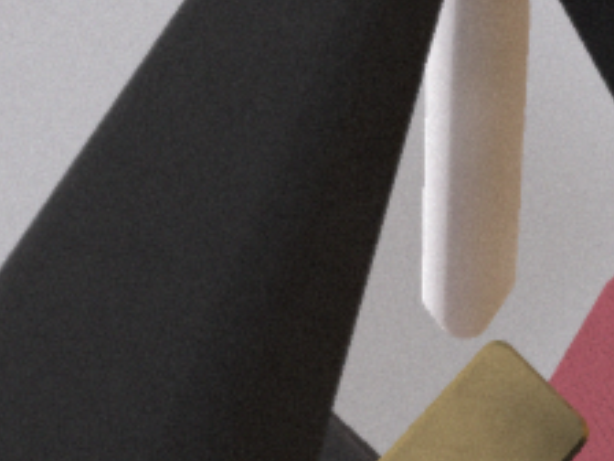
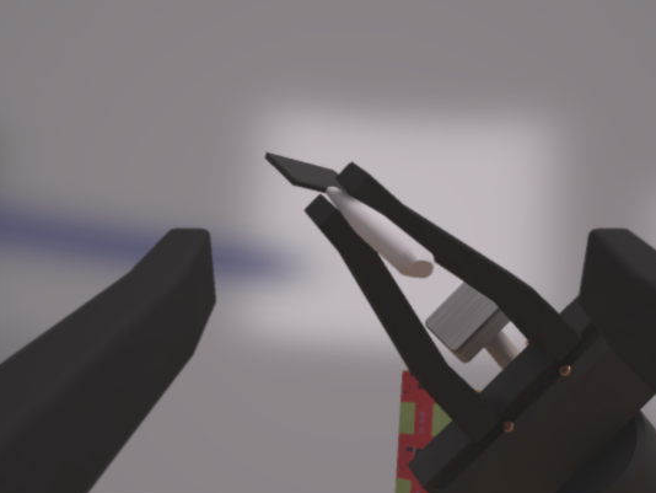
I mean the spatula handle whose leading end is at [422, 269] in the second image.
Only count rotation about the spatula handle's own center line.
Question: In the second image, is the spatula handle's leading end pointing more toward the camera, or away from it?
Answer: toward
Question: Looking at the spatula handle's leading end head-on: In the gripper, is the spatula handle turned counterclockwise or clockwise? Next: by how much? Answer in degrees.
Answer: counterclockwise, 29 degrees
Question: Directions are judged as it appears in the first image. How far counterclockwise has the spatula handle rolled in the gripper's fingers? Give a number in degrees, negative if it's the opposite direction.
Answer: -29
